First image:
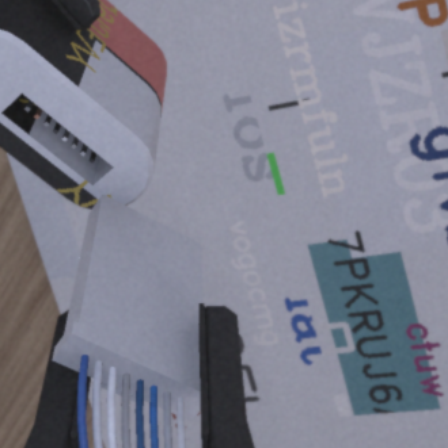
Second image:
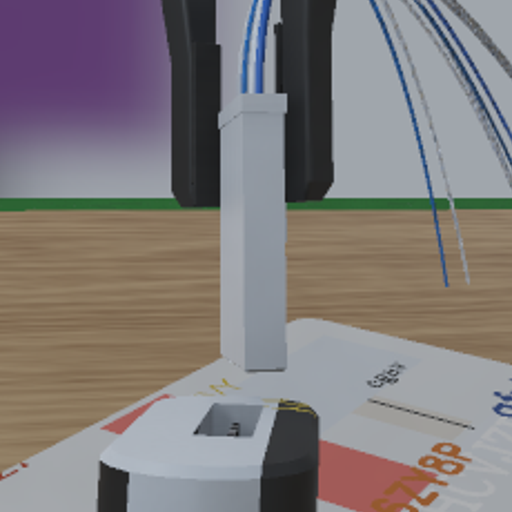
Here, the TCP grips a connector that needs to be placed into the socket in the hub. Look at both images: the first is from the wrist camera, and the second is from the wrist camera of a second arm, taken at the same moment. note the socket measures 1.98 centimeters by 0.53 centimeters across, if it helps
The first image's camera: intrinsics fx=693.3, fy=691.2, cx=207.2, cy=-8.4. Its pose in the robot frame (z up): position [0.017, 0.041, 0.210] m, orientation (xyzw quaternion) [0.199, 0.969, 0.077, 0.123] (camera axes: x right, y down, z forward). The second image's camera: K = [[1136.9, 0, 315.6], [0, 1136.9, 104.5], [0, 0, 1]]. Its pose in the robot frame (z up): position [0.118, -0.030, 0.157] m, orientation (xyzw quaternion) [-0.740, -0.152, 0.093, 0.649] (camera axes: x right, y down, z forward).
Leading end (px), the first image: x=145, y=227
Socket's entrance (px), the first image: x=58, y=140
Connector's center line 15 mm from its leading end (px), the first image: x=140, y=294
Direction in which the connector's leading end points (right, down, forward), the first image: [-0.03, -0.33, 0.94]
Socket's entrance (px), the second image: x=231, y=418
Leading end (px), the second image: x=251, y=363
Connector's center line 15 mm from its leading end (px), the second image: x=250, y=230
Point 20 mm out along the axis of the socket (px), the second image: x=241, y=207
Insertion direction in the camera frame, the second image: [-0.04, 0.99, -0.12]
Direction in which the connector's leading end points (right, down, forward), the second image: [0.02, 0.99, -0.12]
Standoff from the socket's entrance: 0.31 cm
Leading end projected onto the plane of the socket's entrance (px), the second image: x=250, y=391
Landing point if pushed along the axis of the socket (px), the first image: x=147, y=215

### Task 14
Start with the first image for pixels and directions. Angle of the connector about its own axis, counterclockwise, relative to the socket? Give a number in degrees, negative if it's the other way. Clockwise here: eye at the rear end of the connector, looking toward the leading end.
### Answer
13

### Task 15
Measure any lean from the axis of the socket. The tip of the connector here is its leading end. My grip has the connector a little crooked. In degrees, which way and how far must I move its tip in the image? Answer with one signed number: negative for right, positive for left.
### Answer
-2°

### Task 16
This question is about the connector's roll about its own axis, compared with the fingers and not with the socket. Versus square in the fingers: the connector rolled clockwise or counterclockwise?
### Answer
Clockwise

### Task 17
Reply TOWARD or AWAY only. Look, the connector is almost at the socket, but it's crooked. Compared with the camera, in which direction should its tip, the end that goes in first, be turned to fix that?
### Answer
TOWARD

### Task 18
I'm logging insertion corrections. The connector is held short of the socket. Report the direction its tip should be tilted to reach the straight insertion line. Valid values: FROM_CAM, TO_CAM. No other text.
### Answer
TO_CAM

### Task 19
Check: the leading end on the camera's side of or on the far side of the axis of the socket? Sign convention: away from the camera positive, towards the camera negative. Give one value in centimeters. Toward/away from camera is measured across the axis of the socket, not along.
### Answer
1.10

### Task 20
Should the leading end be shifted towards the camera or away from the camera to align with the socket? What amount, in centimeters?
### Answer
1.10 cm towards

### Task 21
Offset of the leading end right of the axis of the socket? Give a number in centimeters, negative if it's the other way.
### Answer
1.73
